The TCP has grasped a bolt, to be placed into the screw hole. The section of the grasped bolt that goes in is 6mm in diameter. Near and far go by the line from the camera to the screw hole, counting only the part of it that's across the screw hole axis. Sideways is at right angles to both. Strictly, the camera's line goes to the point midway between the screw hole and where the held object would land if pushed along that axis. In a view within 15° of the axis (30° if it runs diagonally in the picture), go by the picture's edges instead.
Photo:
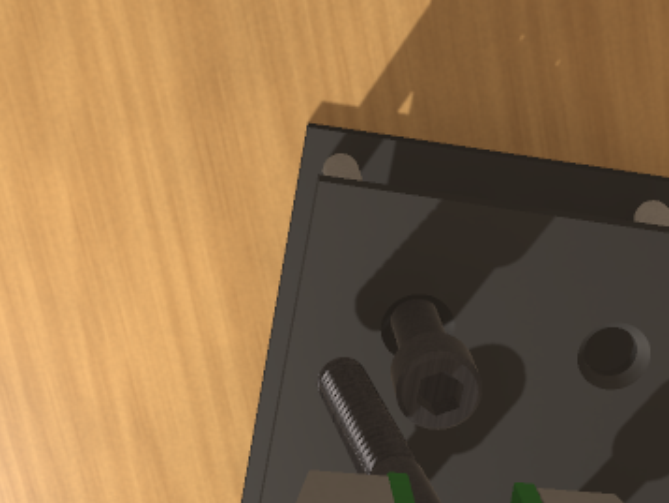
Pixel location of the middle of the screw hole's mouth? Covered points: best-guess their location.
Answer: (613, 356)
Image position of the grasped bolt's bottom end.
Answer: (340, 378)
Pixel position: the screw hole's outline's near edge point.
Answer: (604, 333)
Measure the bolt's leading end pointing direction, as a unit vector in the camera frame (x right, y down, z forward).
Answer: [-0.21, -0.23, 0.95]
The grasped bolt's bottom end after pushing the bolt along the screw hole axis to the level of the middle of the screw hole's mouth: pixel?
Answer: (337, 357)
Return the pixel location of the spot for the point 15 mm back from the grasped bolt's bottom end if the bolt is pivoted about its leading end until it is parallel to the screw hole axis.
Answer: (353, 454)
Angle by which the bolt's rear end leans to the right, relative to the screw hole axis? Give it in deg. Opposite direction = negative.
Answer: 10
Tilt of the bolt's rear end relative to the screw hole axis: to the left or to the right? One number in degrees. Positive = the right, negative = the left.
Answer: 10
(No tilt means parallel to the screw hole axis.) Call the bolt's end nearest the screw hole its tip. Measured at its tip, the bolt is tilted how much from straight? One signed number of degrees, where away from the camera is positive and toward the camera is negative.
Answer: -5°
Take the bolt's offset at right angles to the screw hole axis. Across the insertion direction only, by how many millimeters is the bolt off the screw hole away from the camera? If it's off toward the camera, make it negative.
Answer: -14.0 mm
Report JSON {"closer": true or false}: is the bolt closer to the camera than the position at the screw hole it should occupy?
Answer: {"closer": true}
